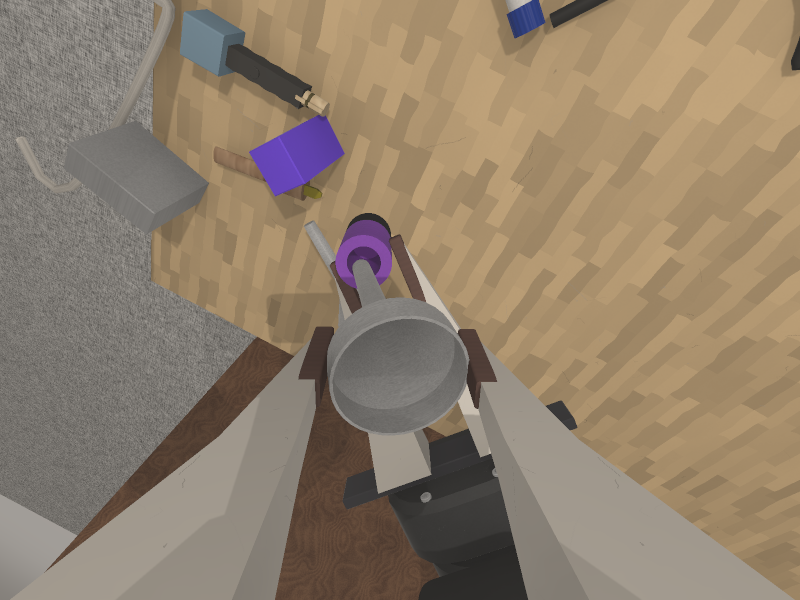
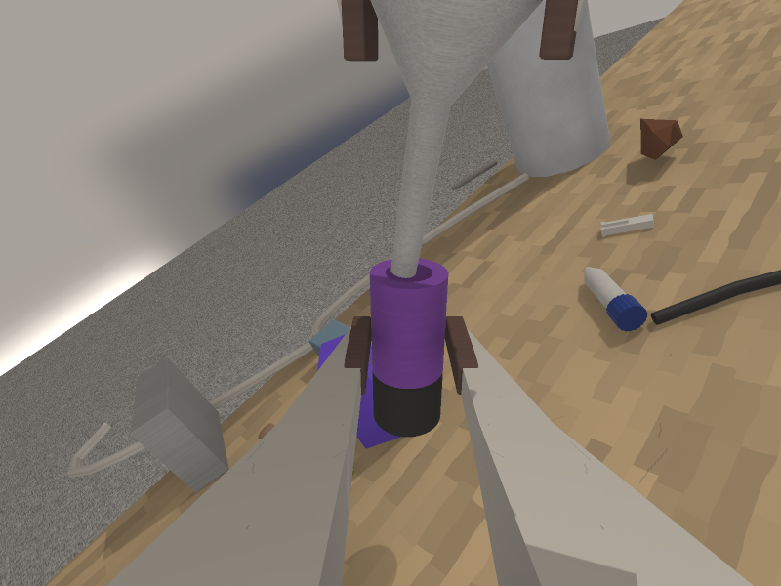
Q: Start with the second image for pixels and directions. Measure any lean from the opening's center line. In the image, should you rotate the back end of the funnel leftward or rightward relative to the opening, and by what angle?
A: Leftward, 8°

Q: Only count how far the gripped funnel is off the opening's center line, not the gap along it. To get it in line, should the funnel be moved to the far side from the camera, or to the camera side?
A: To the far side from the camera, 1 mm.

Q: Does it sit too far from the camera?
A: No.

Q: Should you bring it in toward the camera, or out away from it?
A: Out away from it

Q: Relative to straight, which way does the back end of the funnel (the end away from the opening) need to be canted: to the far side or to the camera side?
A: Far side

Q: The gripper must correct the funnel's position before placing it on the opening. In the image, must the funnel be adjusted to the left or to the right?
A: To the right

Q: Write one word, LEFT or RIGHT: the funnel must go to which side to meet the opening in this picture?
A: RIGHT

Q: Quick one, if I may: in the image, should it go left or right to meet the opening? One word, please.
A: right
